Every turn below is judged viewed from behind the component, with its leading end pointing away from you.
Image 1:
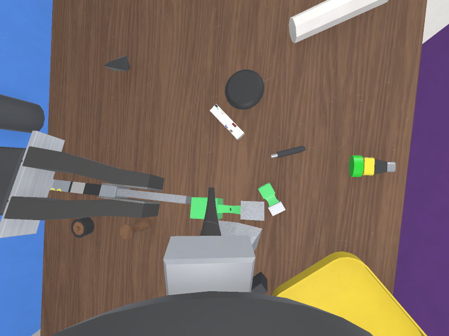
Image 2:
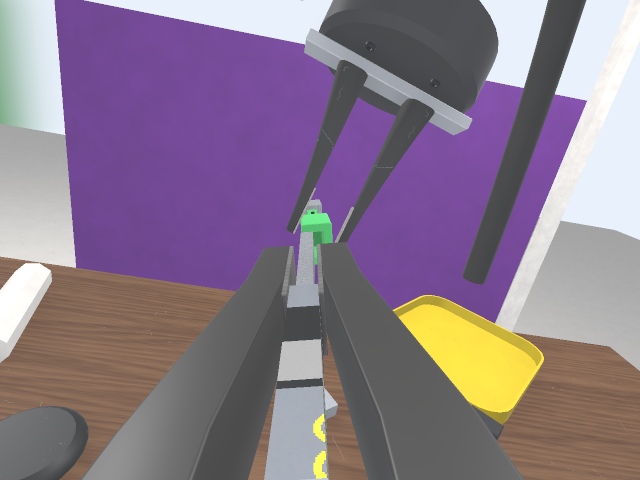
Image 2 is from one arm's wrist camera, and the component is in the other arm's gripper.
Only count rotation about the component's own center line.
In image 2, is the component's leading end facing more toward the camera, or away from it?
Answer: toward
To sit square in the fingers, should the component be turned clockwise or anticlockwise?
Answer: anticlockwise
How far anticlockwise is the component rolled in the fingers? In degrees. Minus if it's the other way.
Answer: -30
